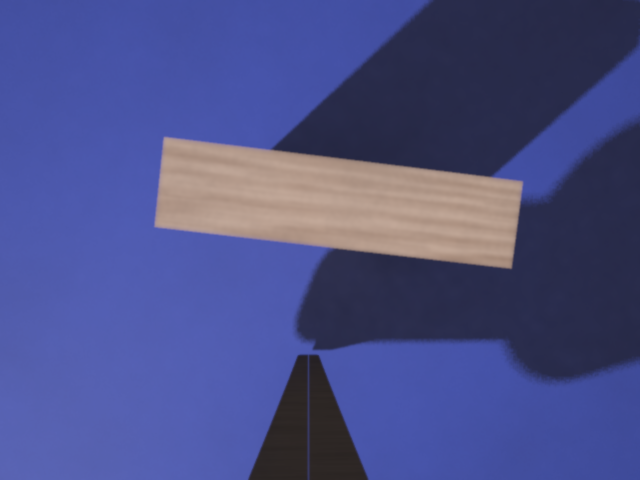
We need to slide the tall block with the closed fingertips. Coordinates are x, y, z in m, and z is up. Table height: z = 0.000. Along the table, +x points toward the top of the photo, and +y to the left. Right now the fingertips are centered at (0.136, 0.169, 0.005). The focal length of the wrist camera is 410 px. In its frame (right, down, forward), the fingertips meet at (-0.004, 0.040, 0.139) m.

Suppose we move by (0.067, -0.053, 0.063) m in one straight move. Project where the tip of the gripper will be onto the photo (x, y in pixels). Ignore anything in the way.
(596, 104)

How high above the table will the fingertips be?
0.069 m

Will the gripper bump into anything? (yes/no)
yes
